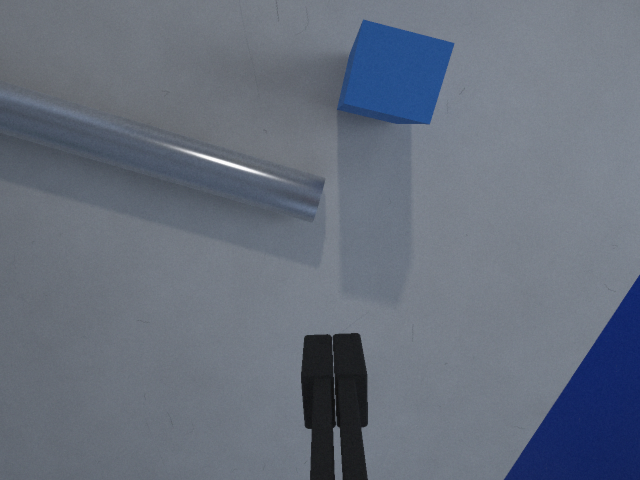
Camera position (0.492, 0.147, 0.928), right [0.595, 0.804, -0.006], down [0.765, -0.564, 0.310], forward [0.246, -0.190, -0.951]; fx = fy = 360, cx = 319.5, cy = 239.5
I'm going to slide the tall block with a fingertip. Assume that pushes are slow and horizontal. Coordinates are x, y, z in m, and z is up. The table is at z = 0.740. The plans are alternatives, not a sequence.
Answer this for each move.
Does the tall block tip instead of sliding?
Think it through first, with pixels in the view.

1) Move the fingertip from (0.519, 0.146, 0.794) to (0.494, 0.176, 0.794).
Center of mass: (383, 83)
Path: (365, 185) to (394, 73)
The push is 0.054 m up, and the edge of the base is 0.013 m past the center of mass.
Tipping takes table friction over about 0.2, and most tables have more.
Answer: Yes

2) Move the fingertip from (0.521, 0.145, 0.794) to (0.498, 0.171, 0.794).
Center of mass: (383, 83)
Path: (364, 190) to (390, 93)
The push is 0.054 m up, and the edge of the base is 0.013 m past the center of mass.
Tipping takes table friction over about 0.2, and most tables have more.
Answer: Yes

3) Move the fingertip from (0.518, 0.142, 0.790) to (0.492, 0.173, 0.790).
Center of mass: (383, 83)
Path: (353, 188) to (382, 74)
The push is 0.050 m up, and the edge of the base is 0.013 m past the center of mass.
Tipping takes table friction over about 0.3, and most tables have more.
Answer: Yes
